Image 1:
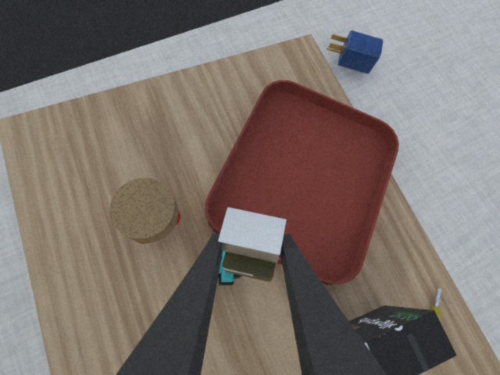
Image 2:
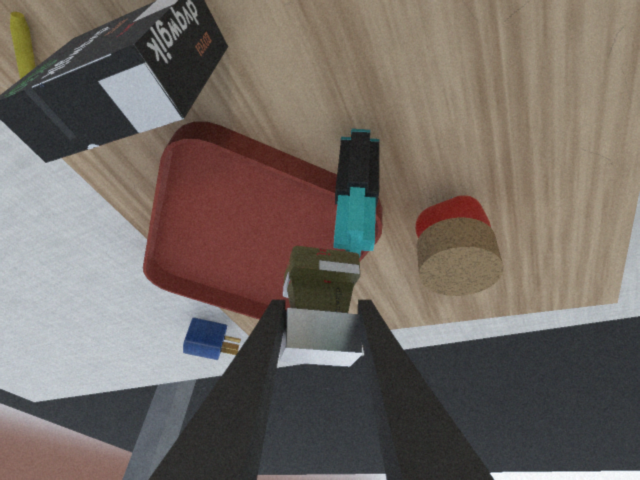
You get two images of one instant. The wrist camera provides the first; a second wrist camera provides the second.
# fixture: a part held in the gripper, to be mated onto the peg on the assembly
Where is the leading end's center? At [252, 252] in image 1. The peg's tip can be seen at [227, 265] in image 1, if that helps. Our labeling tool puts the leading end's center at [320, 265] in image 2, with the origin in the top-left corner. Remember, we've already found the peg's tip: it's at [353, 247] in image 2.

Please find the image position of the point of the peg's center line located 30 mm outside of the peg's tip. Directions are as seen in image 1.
[229, 261]
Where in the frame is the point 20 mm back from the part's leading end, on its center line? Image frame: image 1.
[252, 243]
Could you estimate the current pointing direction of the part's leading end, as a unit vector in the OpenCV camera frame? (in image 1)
[0.00, 0.45, 0.89]
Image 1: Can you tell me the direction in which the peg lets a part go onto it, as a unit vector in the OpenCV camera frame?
[-0.10, 0.31, 0.95]
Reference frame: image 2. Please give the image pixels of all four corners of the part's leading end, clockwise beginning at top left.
[293, 244], [360, 252], [342, 283], [283, 277]
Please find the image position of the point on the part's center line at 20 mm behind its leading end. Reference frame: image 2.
[320, 304]
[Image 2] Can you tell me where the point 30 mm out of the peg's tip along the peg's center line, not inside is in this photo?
[350, 300]
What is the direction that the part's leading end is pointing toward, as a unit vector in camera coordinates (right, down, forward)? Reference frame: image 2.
[0.00, -0.83, 0.55]
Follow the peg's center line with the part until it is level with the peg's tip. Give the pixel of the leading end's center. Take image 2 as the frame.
[321, 255]
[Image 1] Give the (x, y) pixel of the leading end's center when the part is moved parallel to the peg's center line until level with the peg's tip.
[251, 253]
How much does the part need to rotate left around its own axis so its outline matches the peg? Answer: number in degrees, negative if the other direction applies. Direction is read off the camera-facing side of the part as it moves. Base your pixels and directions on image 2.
13
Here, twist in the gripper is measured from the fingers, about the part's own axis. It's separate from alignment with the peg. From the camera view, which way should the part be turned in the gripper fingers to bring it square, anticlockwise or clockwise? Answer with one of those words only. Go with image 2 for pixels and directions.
anticlockwise
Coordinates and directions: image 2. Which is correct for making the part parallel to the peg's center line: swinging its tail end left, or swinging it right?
left
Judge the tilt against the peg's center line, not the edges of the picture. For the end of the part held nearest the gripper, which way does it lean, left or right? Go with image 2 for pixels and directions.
right
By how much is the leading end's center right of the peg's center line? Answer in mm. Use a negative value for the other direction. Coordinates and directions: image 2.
-15
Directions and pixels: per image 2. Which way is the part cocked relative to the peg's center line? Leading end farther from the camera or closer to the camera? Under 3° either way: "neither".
closer
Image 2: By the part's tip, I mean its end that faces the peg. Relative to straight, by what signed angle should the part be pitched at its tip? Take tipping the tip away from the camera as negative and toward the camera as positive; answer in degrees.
-8°
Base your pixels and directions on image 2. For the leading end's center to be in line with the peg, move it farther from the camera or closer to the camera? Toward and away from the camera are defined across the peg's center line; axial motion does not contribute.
closer
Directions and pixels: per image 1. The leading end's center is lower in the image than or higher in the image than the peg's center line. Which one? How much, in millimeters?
7 mm higher
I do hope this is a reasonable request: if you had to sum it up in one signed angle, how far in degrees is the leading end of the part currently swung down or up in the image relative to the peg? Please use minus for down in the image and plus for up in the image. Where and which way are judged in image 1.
-9°
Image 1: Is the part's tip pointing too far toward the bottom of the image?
Yes
